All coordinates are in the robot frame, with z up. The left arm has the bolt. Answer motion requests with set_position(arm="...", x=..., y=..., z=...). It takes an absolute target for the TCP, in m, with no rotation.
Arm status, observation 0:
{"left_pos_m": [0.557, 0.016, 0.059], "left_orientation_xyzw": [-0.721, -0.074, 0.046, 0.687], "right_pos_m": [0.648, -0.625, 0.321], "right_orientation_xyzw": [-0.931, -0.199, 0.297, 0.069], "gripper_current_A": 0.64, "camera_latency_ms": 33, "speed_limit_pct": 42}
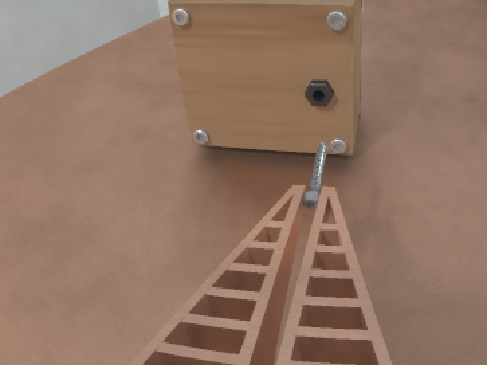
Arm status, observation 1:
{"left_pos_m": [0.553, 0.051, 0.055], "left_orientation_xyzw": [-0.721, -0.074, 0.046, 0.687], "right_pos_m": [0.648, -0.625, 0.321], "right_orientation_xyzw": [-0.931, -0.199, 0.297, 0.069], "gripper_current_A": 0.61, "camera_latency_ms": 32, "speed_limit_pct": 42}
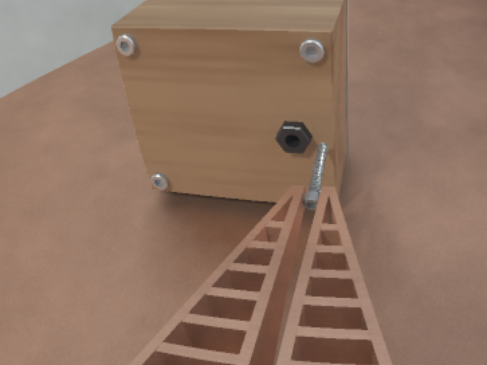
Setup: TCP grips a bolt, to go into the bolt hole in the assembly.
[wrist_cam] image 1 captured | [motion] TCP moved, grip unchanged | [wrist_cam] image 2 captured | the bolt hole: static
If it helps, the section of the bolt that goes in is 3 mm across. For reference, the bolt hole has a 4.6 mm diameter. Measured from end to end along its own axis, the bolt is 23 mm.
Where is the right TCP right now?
[0.648, -0.625, 0.321]

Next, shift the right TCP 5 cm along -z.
set_position(arm="right", x=0.648, y=-0.625, z=0.271)

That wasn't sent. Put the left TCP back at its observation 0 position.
set_position(arm="left", x=0.557, y=0.016, z=0.059)
